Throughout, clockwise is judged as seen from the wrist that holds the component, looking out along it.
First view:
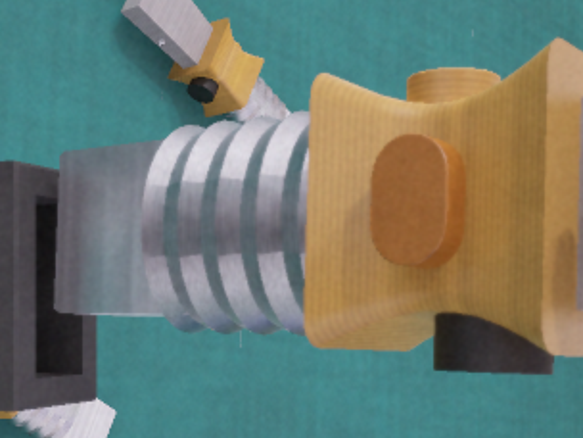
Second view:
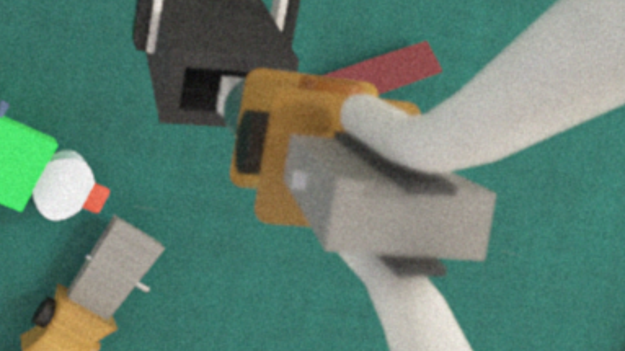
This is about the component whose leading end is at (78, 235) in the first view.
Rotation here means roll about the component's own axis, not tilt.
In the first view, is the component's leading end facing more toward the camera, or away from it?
Away

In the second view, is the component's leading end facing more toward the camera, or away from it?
Away

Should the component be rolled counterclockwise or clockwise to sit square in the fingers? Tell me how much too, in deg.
3 degrees counterclockwise
